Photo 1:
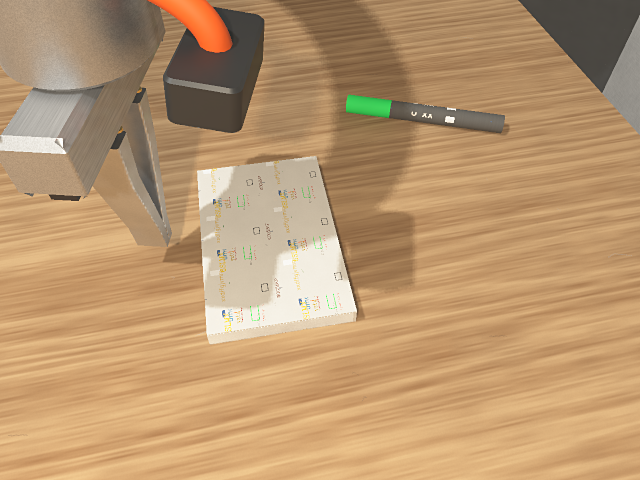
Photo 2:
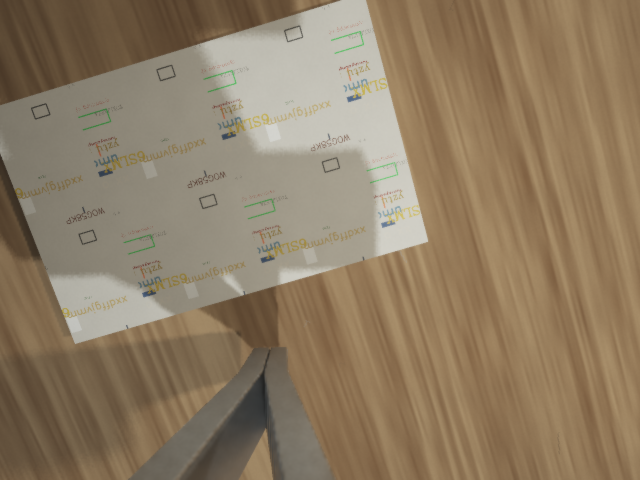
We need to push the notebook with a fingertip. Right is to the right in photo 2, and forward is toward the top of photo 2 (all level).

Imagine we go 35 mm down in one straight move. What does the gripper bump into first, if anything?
The table
